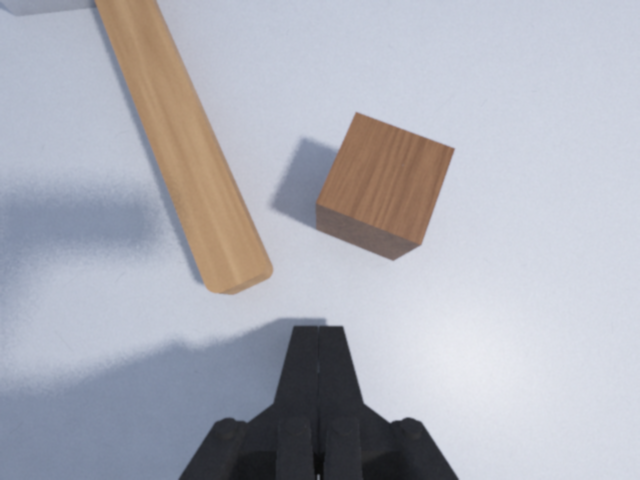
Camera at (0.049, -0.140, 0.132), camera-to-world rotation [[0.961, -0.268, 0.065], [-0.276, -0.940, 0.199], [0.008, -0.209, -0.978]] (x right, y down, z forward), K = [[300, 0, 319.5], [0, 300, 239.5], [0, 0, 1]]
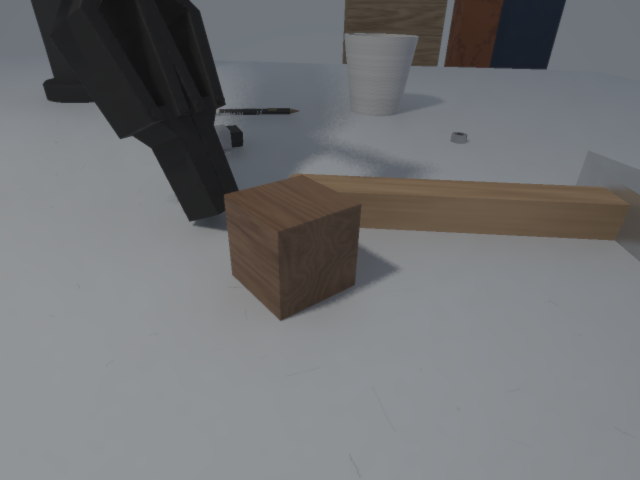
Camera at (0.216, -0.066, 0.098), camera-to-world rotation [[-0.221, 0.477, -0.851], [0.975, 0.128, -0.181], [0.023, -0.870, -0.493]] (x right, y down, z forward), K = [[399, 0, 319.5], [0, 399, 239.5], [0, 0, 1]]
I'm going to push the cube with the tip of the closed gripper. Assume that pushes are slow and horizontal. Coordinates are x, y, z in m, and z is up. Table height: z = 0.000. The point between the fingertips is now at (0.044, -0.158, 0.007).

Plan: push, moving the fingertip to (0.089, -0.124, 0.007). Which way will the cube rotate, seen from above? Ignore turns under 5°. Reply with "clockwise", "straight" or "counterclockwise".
counterclockwise

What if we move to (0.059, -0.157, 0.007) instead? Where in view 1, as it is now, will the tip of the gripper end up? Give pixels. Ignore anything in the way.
(354, 339)
